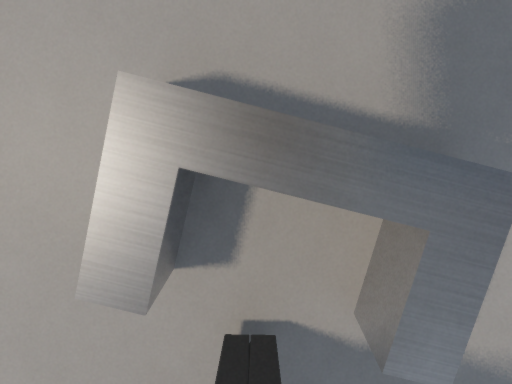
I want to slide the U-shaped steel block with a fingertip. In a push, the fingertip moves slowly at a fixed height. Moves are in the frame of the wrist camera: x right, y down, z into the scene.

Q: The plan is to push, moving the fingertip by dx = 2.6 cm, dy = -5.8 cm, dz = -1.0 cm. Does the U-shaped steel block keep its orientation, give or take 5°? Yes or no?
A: No

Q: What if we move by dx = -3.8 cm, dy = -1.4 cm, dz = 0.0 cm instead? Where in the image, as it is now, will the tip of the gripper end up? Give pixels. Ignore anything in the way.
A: (110, 296)

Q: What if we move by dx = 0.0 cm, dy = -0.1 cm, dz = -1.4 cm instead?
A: (249, 365)
